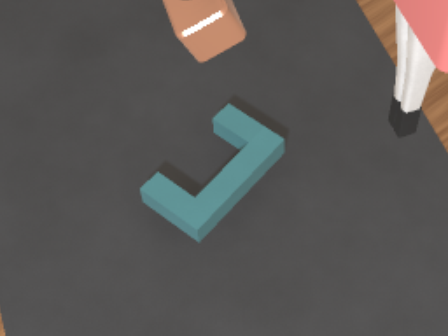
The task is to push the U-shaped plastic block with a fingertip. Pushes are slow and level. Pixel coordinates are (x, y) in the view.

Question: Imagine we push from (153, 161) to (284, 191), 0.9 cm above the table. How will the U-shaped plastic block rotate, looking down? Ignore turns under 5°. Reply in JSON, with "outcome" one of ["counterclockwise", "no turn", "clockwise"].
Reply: {"outcome": "counterclockwise"}
